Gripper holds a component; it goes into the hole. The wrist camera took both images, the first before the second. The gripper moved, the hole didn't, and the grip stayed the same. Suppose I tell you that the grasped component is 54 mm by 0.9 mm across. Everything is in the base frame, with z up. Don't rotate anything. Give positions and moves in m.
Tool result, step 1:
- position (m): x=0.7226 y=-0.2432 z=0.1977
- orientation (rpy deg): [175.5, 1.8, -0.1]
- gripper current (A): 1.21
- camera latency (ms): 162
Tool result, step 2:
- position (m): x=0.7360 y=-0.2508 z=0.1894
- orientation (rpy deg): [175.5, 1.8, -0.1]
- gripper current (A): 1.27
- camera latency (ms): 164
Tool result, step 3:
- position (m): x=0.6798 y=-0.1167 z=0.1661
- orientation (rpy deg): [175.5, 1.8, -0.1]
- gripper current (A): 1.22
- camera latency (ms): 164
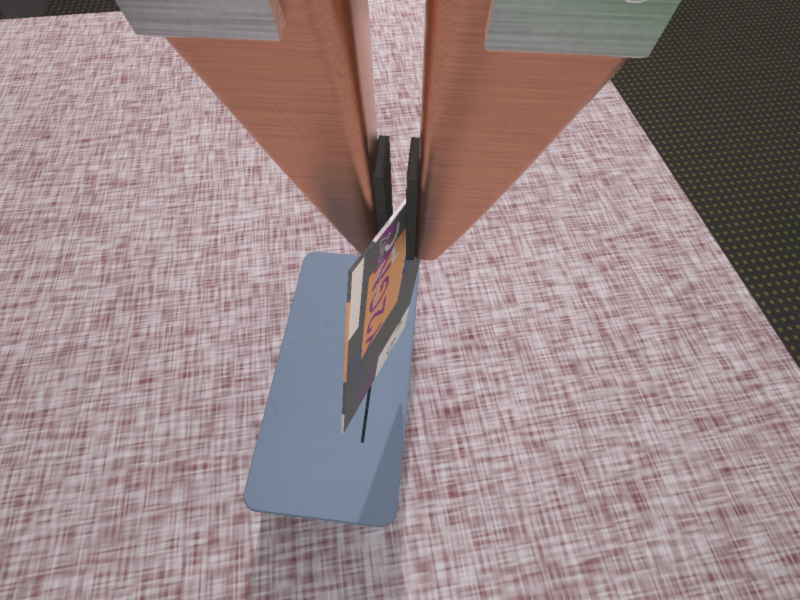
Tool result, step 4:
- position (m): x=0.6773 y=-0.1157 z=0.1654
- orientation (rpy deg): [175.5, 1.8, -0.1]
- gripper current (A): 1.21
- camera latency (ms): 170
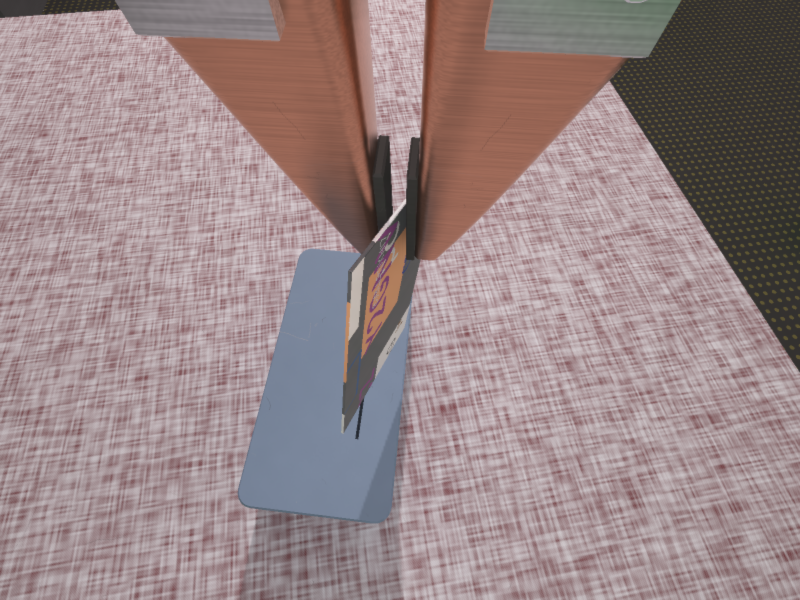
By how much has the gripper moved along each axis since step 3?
x=-0.0025 y=0.0010 z=-0.0007
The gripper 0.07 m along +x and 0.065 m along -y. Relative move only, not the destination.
x=0.0700 y=-0.0650 z=0.0000
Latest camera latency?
170 ms
